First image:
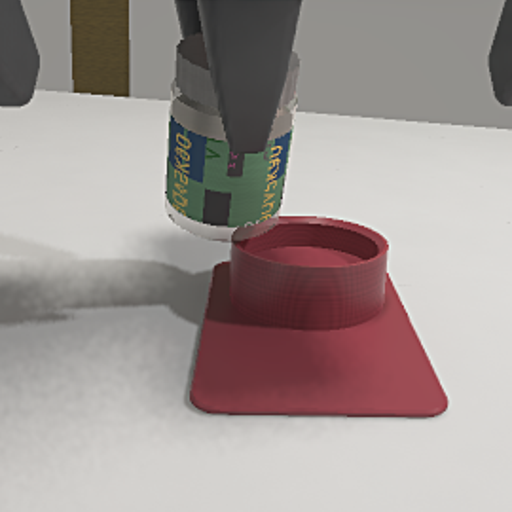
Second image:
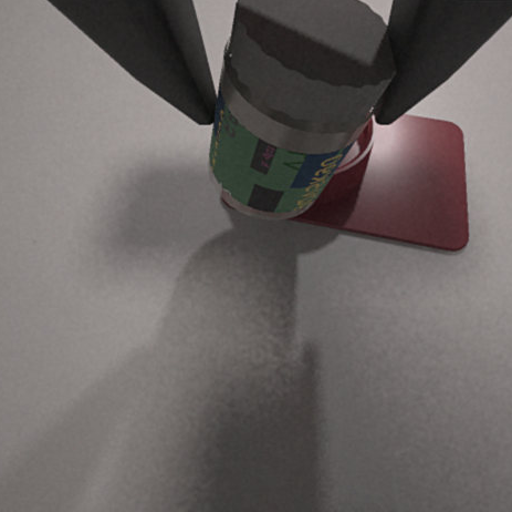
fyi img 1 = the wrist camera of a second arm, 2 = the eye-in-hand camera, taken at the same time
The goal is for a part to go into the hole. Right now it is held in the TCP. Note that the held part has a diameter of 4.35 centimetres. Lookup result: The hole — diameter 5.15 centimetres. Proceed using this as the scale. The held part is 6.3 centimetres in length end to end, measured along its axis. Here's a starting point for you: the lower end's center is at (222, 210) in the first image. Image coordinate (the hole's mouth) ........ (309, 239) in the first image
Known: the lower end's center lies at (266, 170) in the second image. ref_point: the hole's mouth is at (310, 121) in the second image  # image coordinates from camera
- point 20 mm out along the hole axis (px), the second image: (311, 87)
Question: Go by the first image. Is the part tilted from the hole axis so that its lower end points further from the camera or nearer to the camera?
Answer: further
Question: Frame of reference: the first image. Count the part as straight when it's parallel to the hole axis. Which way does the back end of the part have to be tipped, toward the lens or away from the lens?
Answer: Away from the lens
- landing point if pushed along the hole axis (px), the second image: (268, 179)
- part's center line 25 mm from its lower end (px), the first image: (228, 153)
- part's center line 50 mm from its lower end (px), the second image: (306, 68)
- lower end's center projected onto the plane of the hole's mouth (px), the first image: (222, 227)
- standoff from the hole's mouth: 6.6 mm
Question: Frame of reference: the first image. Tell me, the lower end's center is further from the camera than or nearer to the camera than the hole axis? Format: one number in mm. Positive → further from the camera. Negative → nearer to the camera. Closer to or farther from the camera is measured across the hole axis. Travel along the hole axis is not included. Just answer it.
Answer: +10.0
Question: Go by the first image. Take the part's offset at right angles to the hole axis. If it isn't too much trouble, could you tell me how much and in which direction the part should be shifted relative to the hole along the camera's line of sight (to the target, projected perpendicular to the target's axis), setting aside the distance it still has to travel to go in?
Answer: 10.0 mm toward the camera
